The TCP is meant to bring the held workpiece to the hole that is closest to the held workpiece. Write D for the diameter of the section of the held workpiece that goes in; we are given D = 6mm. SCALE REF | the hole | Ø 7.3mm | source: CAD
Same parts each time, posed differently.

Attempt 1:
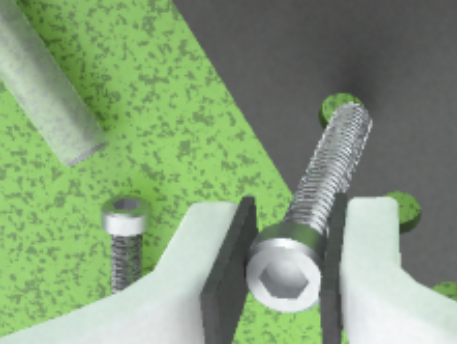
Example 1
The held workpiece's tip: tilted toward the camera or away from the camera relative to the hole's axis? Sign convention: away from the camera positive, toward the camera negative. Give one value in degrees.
-4.1
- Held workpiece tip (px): [352, 119]
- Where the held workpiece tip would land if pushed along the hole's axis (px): [352, 118]

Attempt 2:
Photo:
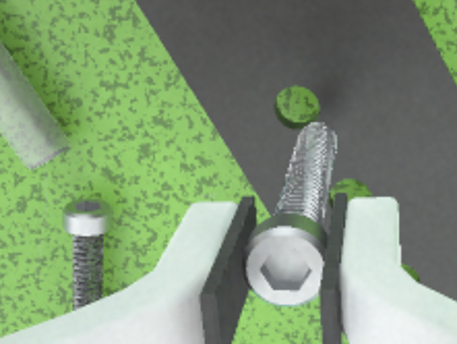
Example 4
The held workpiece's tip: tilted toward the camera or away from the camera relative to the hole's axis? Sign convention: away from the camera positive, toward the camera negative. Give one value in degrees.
0.0
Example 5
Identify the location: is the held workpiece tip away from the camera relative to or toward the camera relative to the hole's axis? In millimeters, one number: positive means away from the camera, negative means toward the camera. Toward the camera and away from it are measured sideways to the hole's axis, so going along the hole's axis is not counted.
+0.7
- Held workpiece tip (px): [318, 139]
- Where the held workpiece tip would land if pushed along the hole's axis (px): [322, 120]
